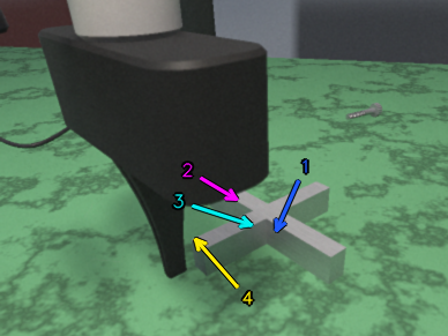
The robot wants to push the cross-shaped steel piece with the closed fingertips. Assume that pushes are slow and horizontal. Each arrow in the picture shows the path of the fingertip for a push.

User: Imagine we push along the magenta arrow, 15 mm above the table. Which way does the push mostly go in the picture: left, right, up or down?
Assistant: right

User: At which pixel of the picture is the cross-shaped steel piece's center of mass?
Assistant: (267, 223)

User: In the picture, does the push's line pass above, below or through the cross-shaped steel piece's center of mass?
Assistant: Through it

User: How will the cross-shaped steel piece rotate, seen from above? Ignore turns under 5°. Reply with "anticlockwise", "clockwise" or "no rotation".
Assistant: no rotation
